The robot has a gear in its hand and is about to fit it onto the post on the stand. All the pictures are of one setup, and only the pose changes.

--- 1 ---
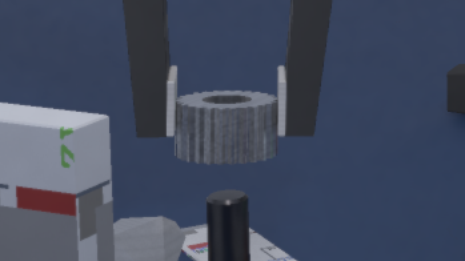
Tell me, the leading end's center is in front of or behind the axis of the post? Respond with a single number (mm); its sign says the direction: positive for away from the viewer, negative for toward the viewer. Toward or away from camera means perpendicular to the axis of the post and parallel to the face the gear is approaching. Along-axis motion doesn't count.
11
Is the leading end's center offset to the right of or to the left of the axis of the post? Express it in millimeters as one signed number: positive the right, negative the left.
0
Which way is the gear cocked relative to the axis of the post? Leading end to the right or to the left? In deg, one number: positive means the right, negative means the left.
-2.4
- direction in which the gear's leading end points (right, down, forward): [-0.02, 1.00, 0.07]
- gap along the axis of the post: 10 mm

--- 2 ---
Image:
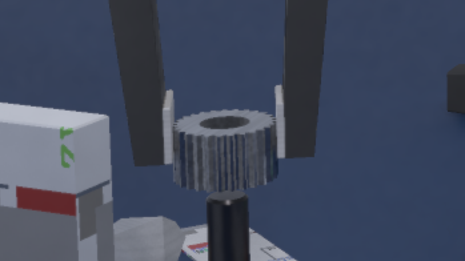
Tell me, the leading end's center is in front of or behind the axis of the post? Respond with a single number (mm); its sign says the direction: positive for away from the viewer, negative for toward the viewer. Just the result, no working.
0
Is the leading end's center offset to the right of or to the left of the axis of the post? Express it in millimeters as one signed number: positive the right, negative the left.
0
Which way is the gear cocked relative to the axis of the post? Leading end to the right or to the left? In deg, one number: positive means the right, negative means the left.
0.0
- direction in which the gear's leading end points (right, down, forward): [0.00, 0.99, 0.14]
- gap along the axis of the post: 6 mm

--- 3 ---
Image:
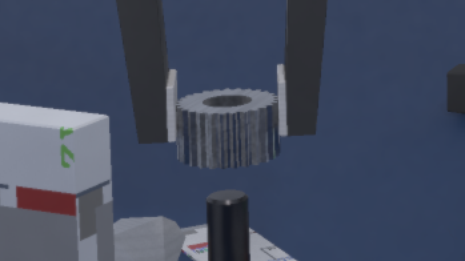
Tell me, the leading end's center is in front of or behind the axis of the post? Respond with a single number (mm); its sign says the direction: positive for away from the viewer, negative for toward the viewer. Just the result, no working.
10
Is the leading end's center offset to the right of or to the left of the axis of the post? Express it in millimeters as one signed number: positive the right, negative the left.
1
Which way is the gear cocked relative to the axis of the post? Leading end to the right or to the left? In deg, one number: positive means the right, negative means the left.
0.0
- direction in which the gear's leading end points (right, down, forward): [0.00, 0.99, 0.14]
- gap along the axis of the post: 10 mm

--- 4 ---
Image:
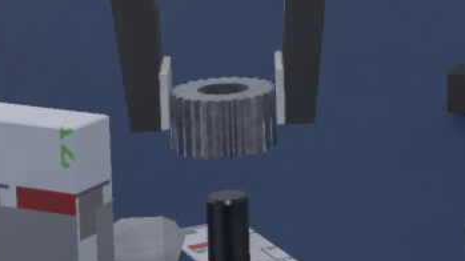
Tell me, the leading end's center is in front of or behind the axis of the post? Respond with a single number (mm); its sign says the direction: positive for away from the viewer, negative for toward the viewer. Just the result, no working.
-12
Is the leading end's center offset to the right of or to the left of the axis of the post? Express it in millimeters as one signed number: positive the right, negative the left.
0
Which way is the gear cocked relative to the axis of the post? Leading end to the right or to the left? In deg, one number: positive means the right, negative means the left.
0.0
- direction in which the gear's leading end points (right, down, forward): [0.01, 0.99, 0.13]
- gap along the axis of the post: 19 mm

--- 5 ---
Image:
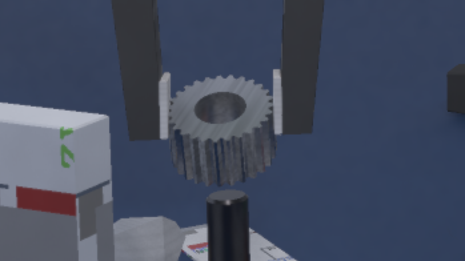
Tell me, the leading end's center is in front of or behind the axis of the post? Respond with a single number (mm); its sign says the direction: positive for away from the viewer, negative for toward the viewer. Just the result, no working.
-7
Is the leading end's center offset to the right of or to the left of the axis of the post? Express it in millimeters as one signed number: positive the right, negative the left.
0
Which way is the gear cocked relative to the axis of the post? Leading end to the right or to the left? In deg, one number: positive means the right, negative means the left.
2.7
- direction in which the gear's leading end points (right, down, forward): [-0.03, 0.85, 0.53]
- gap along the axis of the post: 16 mm

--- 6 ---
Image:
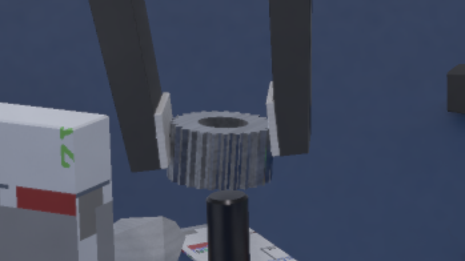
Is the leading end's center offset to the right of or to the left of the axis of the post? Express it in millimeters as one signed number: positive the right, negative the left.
-2
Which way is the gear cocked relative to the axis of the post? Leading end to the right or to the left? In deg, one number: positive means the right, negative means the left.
-5.1
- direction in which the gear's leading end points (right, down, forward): [-0.08, 0.99, 0.09]
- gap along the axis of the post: 6 mm

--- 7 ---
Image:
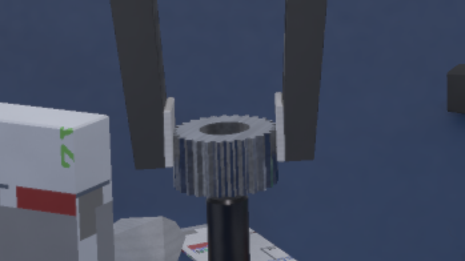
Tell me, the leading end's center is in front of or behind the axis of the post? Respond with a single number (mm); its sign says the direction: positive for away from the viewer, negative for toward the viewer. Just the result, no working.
0
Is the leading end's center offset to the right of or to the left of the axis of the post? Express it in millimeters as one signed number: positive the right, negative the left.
0
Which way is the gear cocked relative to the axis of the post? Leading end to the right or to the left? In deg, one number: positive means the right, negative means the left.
0.0
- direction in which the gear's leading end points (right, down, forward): [0.00, 0.99, 0.14]
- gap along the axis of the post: 4 mm
